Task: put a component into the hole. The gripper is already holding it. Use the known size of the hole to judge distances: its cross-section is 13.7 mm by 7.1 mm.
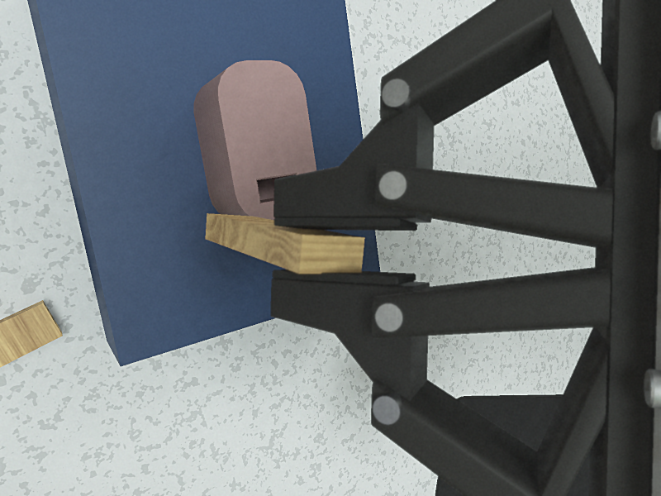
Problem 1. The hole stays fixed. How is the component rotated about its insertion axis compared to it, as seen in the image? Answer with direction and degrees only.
clockwise 13 degrees
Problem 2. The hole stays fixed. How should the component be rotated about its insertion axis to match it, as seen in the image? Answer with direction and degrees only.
counterclockwise 13 degrees
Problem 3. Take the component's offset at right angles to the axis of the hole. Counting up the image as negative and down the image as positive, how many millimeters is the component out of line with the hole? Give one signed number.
+11.1 mm
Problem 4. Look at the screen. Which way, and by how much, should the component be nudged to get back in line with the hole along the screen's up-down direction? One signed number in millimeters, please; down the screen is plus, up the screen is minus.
-11.1 mm
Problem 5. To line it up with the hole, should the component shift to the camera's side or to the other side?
the other side
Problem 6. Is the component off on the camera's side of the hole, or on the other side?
the camera's side
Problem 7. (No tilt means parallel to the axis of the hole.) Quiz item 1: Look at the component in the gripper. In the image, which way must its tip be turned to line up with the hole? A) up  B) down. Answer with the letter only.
B
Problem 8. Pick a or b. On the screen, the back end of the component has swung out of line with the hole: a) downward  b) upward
a
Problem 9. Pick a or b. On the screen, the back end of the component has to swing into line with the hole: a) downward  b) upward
b
